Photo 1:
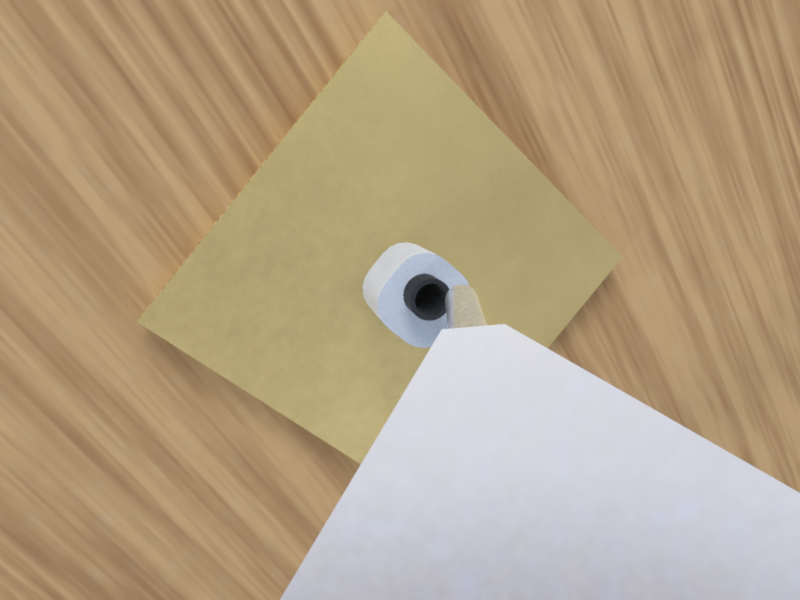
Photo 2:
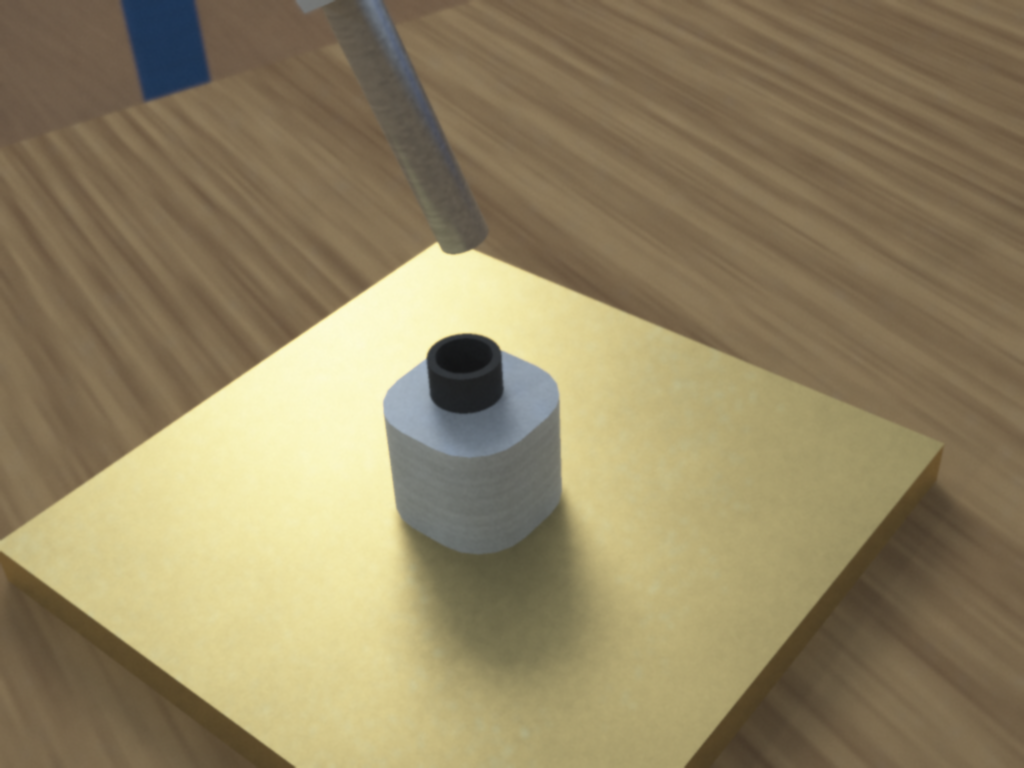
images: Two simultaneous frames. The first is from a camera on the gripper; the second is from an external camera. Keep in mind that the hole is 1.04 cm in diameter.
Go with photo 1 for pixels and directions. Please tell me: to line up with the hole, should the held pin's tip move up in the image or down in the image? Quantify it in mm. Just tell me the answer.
Down, 5.0 mm
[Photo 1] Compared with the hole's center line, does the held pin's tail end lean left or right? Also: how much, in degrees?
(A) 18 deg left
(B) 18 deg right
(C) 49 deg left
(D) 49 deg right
A
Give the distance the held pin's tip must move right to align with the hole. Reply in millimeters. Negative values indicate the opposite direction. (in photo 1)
-1.5
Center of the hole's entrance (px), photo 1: [431, 299]
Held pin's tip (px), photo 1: [461, 300]
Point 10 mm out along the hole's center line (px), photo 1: [441, 307]
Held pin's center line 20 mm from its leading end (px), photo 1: [466, 322]
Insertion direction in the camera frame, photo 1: [-0.26, -0.23, 0.94]
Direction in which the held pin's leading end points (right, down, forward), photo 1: [0.05, -0.26, 0.96]
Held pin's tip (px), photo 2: [464, 237]
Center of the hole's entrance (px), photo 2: [463, 355]
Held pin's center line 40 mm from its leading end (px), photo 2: [367, 36]
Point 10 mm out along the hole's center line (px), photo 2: [460, 310]
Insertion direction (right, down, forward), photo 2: [0.05, 0.78, 0.63]
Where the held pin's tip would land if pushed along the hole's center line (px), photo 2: [472, 338]
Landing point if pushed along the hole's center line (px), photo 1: [435, 284]
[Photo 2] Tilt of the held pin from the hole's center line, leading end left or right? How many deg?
Right, 18 deg
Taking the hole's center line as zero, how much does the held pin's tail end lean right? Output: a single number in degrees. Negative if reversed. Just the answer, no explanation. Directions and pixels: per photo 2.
-18
